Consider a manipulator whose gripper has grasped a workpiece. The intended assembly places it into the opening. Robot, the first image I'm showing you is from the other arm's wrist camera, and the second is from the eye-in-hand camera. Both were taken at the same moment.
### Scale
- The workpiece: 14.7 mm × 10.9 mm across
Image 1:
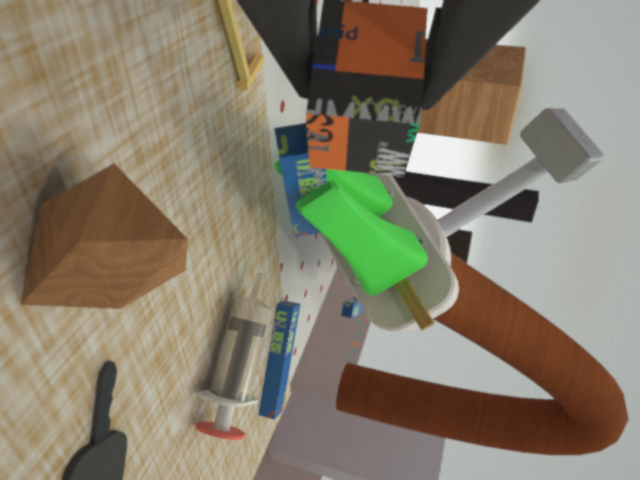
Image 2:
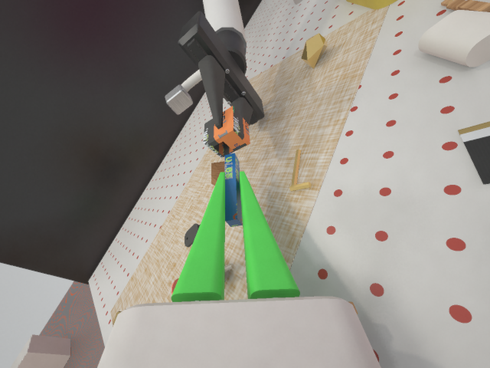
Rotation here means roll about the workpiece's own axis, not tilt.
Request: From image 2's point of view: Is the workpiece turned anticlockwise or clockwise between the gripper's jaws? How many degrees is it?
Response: 18 degrees anticlockwise

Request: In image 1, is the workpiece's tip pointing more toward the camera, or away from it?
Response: toward

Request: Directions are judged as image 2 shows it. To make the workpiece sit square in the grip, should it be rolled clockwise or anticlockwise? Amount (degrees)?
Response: 18 degrees clockwise

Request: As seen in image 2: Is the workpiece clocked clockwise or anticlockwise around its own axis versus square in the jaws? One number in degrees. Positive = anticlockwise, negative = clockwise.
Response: 18
